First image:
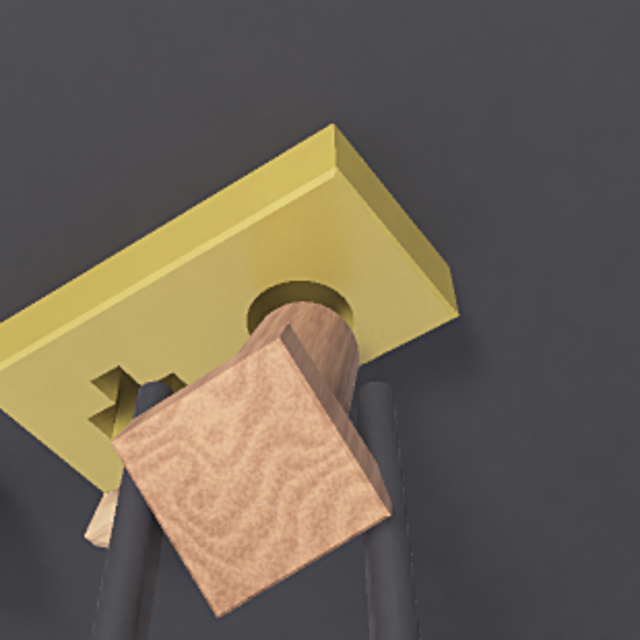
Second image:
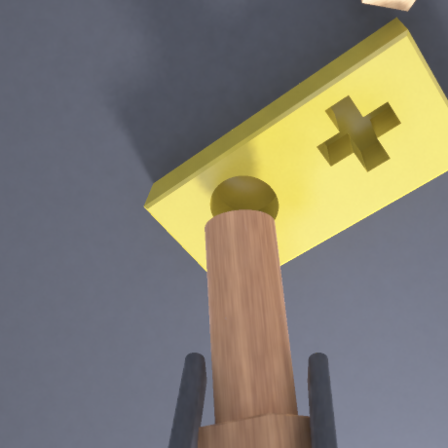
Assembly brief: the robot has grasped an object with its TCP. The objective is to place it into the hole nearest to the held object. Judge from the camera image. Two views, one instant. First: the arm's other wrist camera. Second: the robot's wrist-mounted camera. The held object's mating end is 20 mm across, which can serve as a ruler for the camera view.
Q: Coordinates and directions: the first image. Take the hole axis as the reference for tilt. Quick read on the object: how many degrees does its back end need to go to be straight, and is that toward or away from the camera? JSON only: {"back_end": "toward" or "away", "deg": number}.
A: {"back_end": "away", "deg": 31}
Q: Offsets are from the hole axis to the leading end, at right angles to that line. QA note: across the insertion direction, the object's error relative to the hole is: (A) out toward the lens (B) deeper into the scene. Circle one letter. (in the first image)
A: A
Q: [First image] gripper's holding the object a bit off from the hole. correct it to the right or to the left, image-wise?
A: to the left
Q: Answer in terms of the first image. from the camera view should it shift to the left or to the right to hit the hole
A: to the left
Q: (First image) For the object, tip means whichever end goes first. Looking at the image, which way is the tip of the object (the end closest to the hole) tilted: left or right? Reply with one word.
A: right
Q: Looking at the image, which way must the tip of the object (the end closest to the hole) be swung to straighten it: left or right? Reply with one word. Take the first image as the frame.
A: left
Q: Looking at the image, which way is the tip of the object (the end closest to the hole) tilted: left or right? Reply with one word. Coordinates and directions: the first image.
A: right
